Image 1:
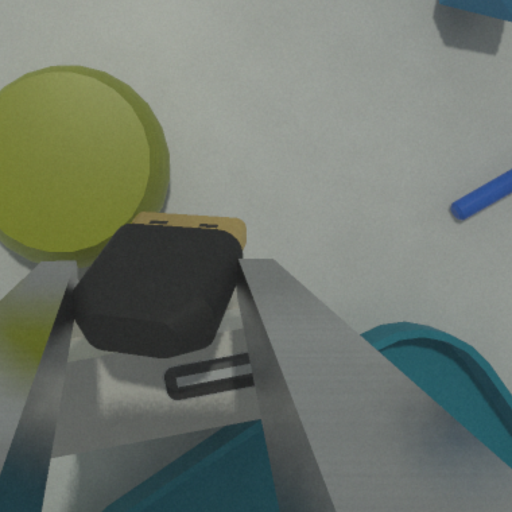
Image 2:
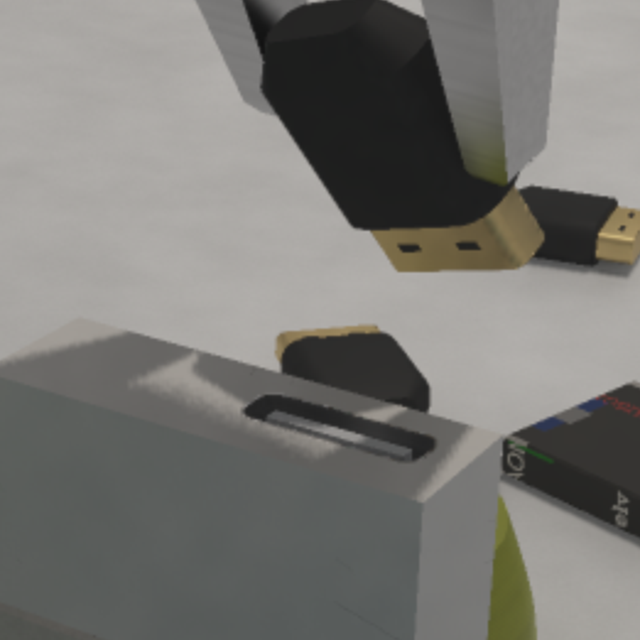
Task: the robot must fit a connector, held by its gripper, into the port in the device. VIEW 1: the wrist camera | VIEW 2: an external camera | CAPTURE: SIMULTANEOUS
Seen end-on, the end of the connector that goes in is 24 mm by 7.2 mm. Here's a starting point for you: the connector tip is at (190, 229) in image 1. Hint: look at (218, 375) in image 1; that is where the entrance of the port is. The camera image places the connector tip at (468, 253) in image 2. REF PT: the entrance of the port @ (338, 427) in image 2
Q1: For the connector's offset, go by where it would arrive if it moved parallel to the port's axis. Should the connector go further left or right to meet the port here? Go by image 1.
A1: right
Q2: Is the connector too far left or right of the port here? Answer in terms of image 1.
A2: left
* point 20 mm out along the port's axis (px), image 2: (344, 273)
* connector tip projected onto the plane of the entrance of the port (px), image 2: (463, 333)
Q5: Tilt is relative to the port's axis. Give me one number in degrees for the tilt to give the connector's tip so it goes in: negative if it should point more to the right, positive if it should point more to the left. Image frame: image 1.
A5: +18°
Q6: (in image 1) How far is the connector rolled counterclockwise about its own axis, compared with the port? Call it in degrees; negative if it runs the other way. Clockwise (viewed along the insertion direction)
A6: -11
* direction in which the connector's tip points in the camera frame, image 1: [0.34, -0.47, 0.81]
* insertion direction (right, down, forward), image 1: [0.05, -0.01, 1.00]
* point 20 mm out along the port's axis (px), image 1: (227, 396)
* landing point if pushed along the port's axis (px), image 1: (188, 228)
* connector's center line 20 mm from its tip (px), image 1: (161, 279)
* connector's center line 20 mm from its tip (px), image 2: (394, 135)
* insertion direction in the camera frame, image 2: [-0.04, 0.88, 0.47]
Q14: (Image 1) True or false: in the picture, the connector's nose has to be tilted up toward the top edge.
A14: False
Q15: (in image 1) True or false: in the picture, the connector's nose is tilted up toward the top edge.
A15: True
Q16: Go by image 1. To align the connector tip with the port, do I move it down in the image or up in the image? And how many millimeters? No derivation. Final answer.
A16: 33.2 mm down
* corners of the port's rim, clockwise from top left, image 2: (236, 413), (269, 391), (442, 440), (412, 464)
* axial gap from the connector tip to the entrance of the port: 11.4 mm
